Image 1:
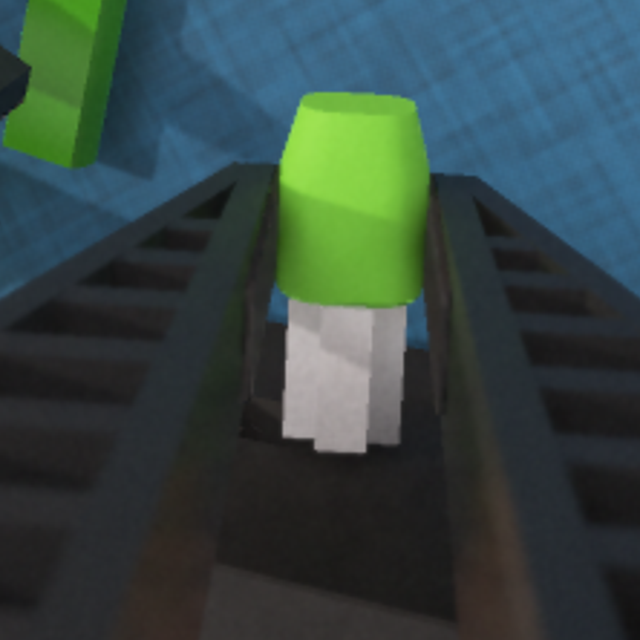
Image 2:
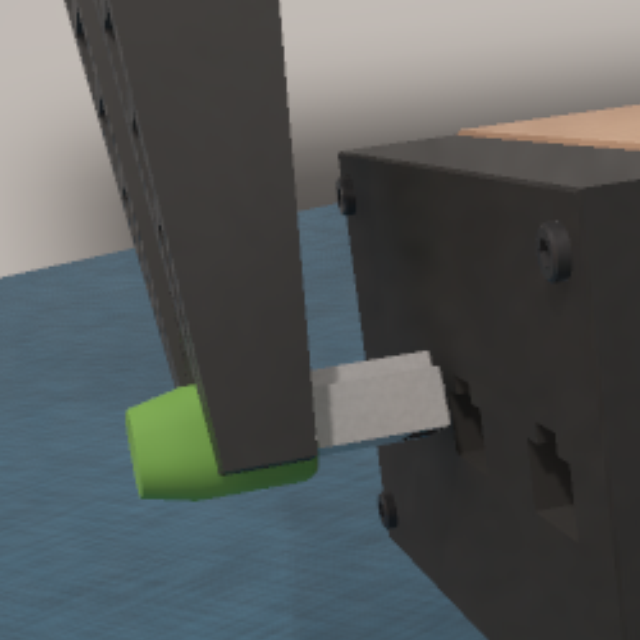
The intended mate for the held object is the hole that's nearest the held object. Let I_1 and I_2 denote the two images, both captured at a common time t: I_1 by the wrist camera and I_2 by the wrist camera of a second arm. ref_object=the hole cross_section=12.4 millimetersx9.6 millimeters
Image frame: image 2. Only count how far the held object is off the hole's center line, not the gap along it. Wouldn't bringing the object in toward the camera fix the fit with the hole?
Yes
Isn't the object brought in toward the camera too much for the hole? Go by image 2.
No
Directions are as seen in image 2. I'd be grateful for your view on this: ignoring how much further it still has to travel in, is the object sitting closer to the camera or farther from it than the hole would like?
farther
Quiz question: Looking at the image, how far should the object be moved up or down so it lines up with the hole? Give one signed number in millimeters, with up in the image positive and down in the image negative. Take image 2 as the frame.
-3.9 mm
